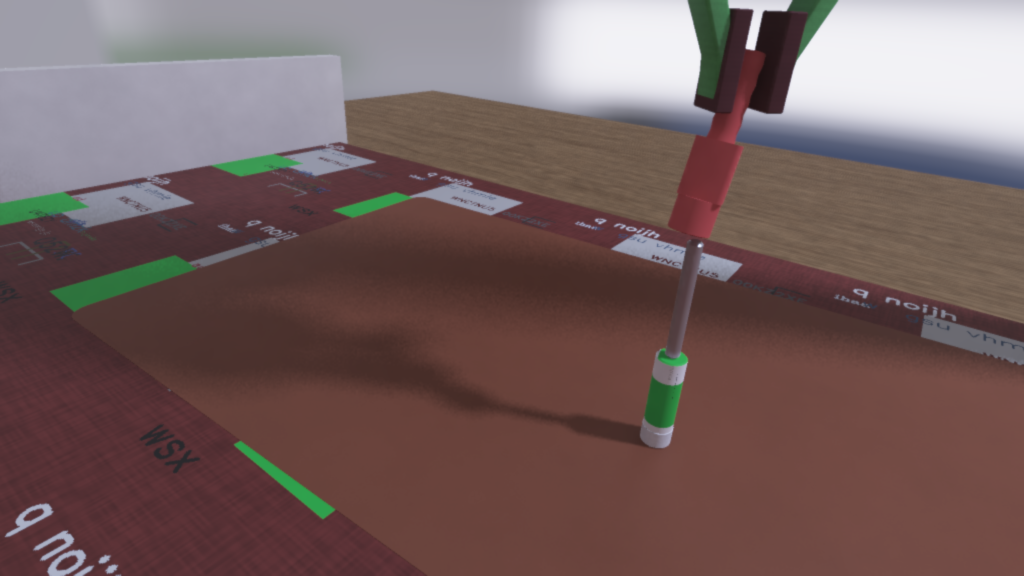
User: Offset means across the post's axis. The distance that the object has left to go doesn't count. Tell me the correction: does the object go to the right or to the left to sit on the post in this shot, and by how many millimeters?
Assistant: To the right, 3.3 millimeters
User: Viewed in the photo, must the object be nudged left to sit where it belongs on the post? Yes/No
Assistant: No
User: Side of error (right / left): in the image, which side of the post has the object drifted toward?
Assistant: Left
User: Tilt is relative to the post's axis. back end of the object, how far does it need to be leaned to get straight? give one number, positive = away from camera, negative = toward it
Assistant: -12°
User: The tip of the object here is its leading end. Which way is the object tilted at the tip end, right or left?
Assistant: Left
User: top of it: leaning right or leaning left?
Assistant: right
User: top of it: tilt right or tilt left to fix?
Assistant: left
